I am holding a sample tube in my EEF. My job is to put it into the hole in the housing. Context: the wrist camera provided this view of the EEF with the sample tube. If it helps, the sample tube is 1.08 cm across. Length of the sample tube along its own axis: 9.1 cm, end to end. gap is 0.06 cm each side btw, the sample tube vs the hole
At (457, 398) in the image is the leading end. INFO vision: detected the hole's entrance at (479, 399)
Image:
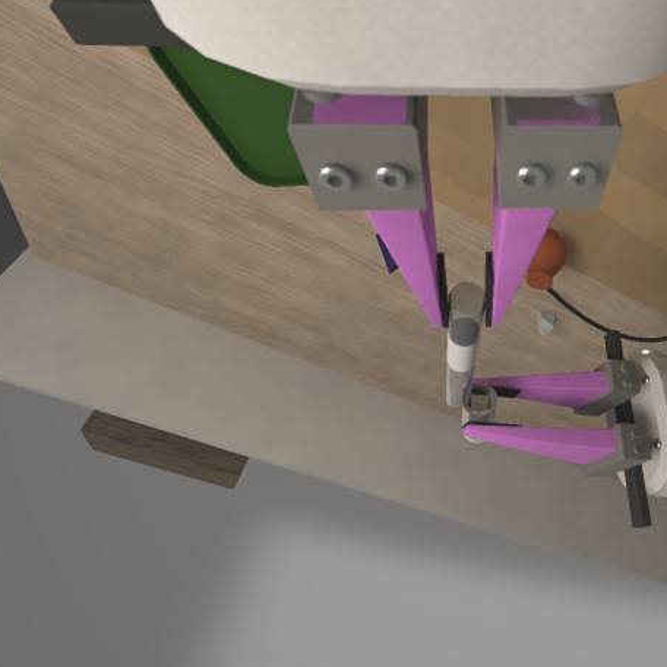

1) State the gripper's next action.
Swing the sample tube's back end 3 degrees left, pivoting on its leading end. Shift the sample tube 10.0 mm right. Then guide it straight in.
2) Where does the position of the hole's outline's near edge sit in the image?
(479, 412)
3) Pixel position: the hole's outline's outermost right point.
(493, 399)
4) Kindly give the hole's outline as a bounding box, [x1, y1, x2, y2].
[466, 387, 492, 412]
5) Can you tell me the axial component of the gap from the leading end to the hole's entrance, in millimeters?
1.9 mm
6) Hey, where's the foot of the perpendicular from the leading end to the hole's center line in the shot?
(480, 398)
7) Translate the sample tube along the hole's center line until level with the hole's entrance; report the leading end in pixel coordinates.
(457, 399)
